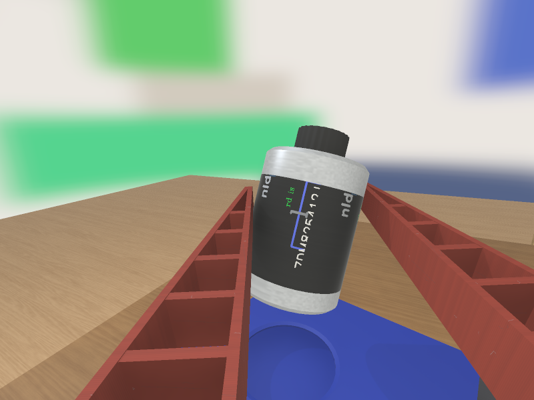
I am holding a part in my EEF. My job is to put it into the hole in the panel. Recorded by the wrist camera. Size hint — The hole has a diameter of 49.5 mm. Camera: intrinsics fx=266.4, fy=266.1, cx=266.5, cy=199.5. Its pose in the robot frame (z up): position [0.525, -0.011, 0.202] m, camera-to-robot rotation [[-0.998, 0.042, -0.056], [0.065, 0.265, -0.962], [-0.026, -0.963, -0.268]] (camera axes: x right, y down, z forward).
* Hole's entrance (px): [285, 358]
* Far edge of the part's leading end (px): [282, 276]
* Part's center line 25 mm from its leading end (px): [298, 238]
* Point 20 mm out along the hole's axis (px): [285, 325]
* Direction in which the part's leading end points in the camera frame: [-0.23, 0.97, 0.03]
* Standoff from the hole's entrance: 40 mm
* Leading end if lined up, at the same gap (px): [285, 289]
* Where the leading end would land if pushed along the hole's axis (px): [286, 360]
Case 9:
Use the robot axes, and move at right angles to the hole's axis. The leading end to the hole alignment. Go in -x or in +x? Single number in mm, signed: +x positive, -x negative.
0
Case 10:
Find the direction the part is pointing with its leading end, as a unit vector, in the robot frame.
[0.27, 0.22, -0.94]
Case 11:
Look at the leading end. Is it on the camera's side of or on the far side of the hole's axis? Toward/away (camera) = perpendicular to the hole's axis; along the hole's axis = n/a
Camera's side
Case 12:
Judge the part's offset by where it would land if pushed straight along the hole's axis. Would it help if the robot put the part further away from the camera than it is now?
Yes
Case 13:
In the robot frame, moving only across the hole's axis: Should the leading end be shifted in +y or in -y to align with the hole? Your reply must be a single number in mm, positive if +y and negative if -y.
-2
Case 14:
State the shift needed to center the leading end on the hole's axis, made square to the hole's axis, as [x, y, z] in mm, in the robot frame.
[0.0, -1.7, 0.0]
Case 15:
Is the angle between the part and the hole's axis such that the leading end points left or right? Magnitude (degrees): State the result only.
14° left
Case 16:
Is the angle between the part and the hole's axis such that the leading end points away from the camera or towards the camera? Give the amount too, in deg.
15° towards
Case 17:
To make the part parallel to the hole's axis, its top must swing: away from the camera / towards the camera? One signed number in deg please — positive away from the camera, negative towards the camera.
-15
